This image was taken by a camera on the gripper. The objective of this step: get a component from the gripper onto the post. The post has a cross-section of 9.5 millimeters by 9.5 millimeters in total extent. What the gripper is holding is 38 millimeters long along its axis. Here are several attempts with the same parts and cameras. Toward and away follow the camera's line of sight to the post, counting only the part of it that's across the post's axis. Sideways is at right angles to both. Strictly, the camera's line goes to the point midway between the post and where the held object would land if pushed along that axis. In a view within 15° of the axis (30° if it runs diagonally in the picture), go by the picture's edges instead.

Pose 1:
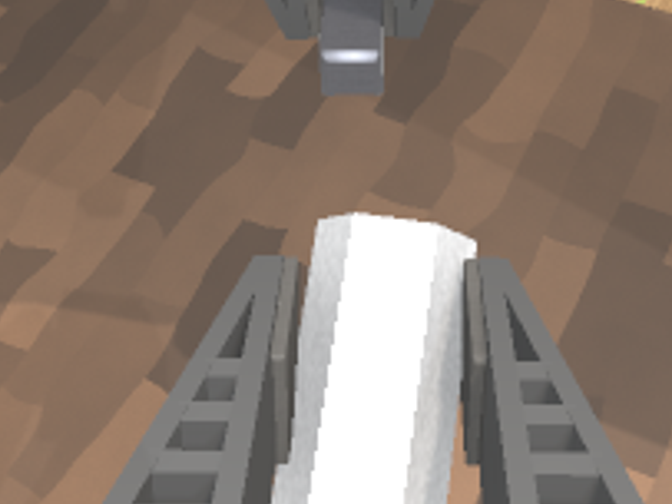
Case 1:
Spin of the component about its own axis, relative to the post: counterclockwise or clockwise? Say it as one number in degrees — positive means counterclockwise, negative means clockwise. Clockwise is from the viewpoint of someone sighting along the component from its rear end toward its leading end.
-2
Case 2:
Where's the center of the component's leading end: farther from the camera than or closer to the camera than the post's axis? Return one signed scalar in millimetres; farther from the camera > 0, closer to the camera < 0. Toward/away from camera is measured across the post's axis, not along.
0
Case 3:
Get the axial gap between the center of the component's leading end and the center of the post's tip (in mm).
27 mm

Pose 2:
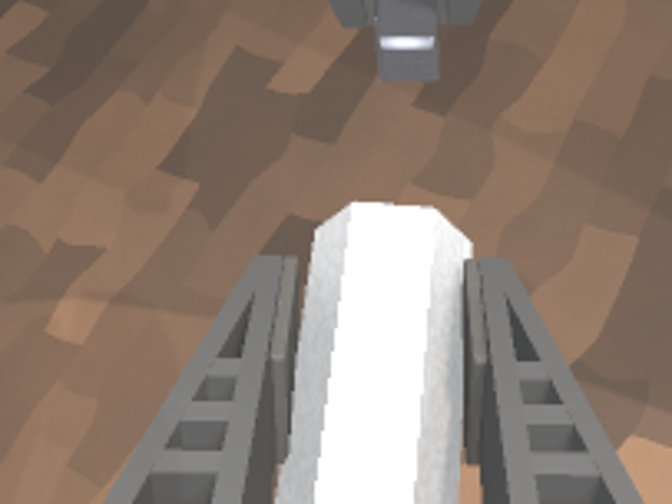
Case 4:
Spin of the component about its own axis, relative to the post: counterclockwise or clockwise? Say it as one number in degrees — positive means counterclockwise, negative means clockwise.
-4
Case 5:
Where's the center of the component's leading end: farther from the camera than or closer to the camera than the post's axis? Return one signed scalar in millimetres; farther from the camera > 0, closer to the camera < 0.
1
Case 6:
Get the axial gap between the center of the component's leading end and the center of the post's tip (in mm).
31 mm

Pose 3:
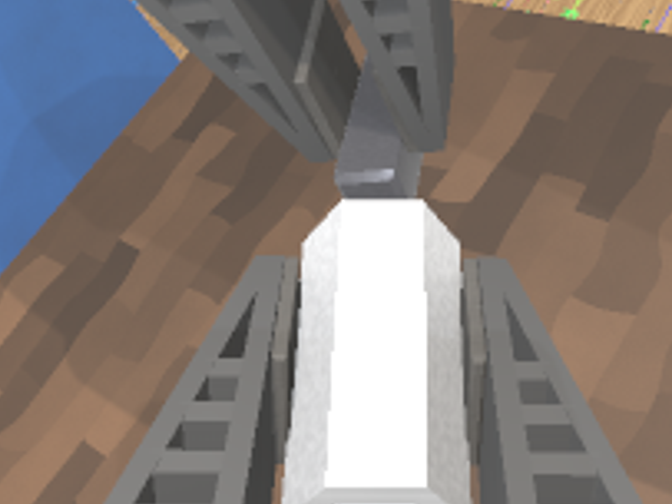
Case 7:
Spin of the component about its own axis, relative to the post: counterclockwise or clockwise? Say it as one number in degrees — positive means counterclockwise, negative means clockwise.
-18
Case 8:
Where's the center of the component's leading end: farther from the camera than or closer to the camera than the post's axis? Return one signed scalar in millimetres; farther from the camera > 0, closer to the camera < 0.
-1
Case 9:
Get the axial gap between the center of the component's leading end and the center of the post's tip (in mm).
7 mm

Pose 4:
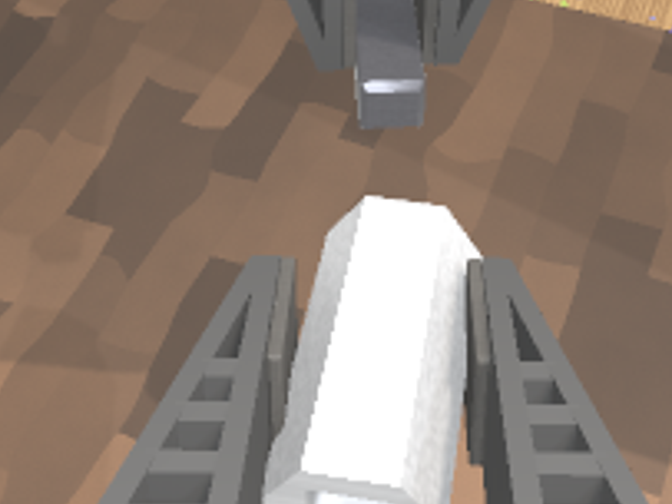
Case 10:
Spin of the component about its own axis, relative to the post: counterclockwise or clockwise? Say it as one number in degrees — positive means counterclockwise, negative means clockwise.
0
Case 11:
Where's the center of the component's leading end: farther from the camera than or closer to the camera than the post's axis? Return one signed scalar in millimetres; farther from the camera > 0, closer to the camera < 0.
9
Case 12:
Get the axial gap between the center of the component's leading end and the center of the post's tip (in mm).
16 mm

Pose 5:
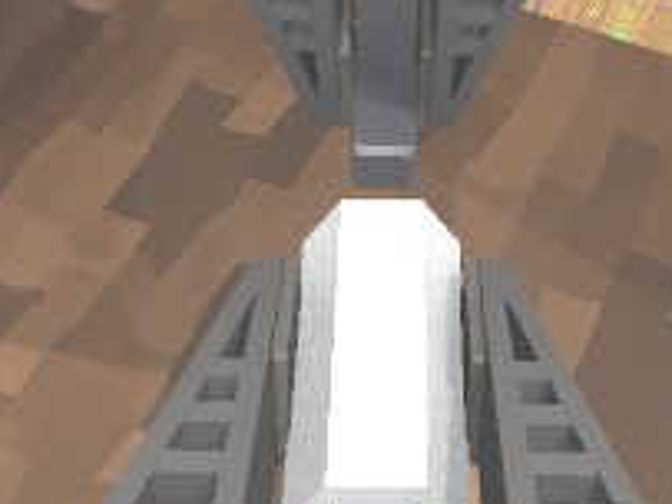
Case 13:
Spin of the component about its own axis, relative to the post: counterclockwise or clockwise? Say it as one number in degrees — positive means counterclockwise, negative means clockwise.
0
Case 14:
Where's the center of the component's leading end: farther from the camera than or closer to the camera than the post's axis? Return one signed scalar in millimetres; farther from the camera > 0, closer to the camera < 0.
0
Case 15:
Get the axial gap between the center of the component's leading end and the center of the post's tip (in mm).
12 mm

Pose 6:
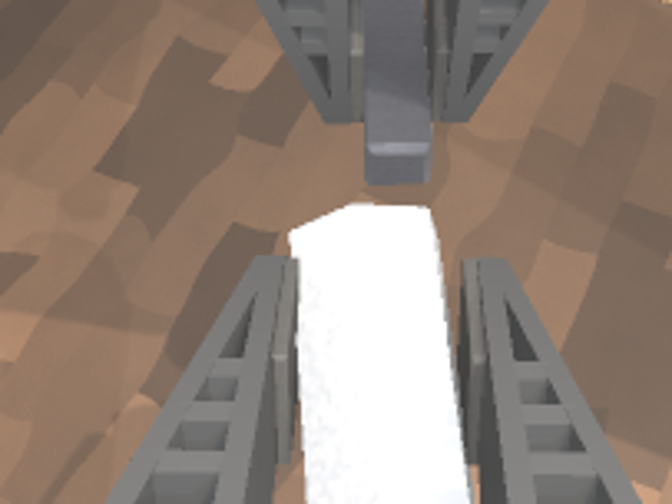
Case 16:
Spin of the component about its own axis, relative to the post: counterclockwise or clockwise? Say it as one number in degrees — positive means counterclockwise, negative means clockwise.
-20
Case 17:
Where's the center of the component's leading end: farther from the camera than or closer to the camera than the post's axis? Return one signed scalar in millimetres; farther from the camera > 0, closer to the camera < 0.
0
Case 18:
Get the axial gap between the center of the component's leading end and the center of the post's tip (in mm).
10 mm

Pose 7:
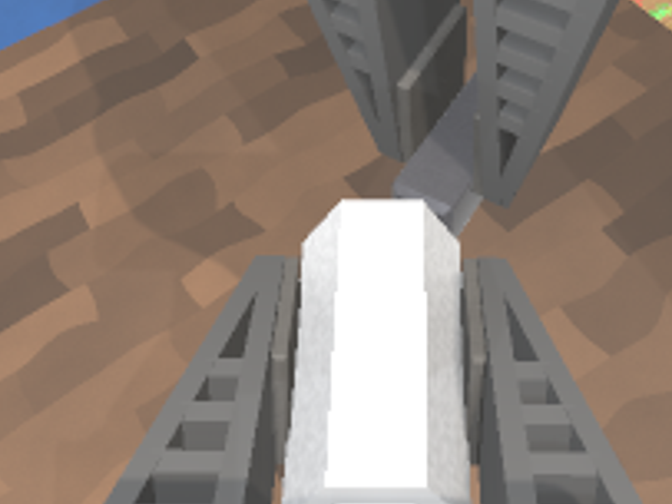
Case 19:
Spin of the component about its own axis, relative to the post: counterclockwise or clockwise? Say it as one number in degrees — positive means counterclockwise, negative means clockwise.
-1
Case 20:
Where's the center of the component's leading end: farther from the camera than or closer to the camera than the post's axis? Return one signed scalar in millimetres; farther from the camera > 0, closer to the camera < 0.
1
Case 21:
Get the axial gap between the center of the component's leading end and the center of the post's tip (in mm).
5 mm

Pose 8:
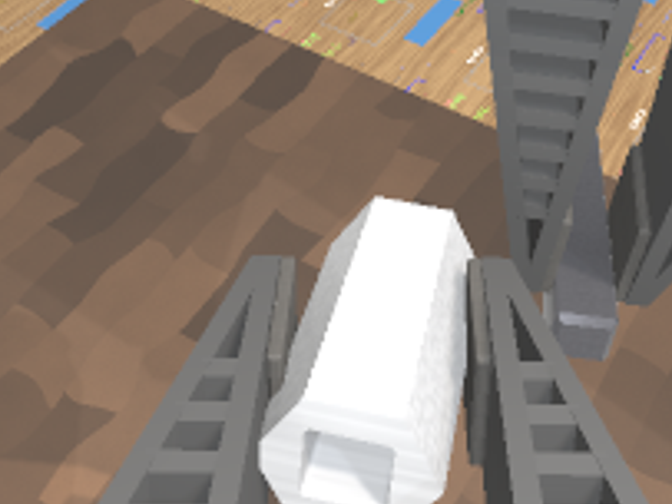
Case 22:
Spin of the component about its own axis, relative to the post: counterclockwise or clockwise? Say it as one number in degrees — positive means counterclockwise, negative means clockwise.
1
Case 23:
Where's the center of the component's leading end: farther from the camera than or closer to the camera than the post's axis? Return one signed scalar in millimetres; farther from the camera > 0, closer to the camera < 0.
-20
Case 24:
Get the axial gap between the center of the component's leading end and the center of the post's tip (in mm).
2 mm
